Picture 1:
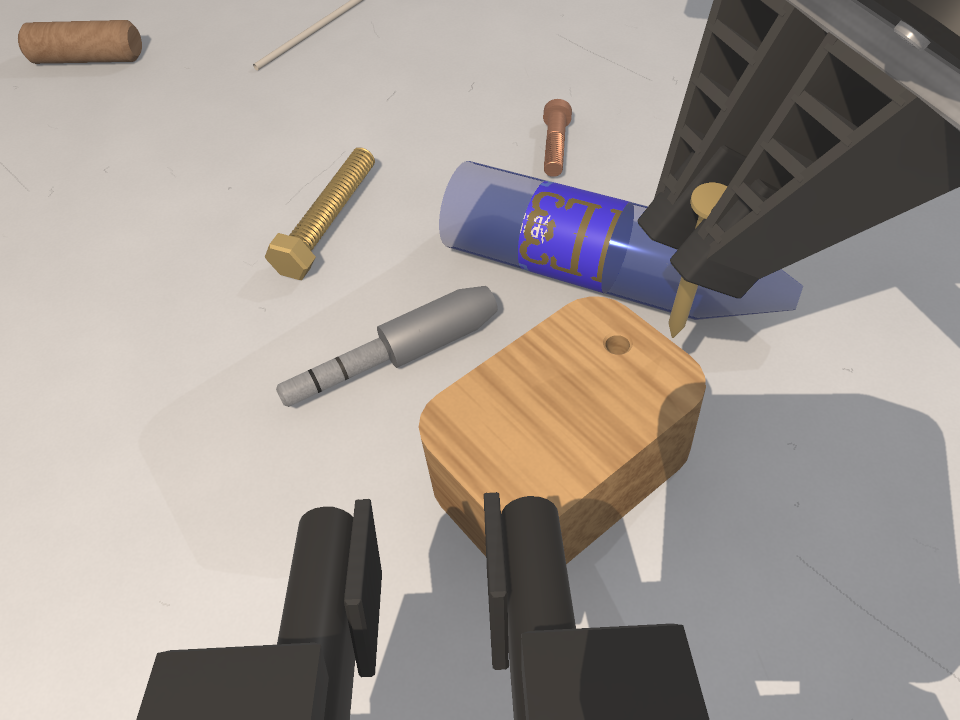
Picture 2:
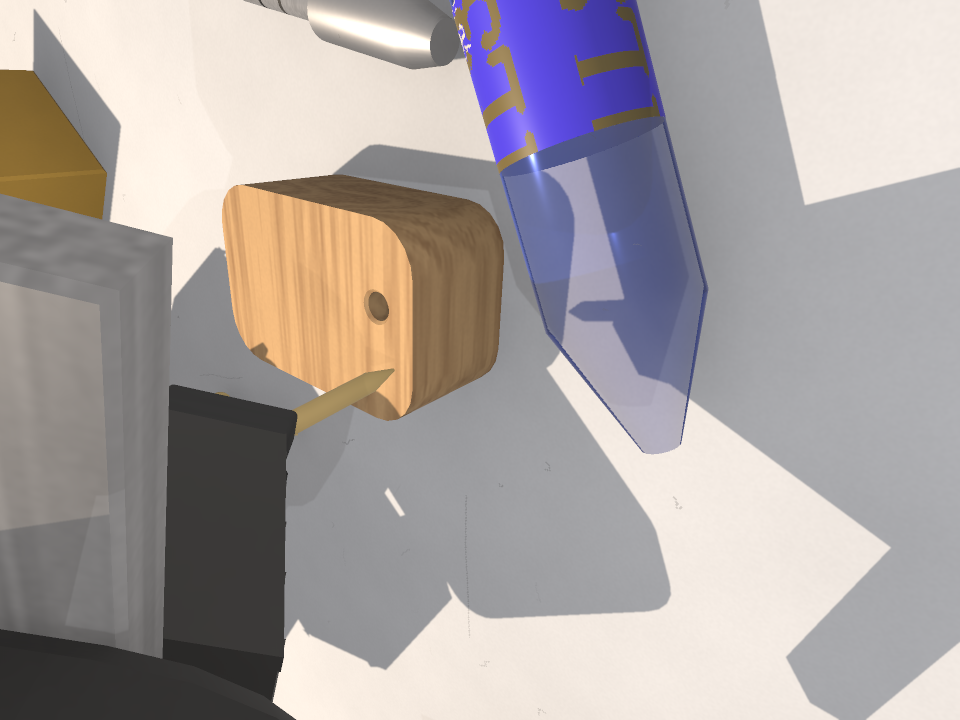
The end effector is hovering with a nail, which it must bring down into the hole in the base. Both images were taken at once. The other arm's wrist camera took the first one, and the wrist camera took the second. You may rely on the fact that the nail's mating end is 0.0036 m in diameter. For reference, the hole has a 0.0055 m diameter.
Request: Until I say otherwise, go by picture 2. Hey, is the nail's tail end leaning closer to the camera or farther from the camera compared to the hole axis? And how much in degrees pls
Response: farther, 5°
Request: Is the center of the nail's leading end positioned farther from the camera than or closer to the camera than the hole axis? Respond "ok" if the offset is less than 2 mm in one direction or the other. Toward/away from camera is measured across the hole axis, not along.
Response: closer
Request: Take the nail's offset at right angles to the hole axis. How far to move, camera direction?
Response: 2.6 mm away from the camera.
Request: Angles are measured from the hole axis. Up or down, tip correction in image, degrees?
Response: Down 4°
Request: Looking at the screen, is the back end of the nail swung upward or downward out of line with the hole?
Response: downward
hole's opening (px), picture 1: (617, 343)
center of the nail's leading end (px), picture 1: (672, 337)
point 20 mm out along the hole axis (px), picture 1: (623, 282)
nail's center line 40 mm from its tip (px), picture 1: (709, 215)
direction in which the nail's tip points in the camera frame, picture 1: [0.03, 0.52, 0.85]
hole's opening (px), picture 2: (376, 307)
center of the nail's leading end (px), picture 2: (393, 369)
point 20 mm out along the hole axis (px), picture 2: (281, 337)
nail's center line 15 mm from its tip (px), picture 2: (323, 406)
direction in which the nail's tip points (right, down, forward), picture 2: [0.66, -0.38, 0.65]
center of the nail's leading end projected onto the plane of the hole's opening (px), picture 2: (407, 363)
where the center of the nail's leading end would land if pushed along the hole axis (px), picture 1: (671, 346)
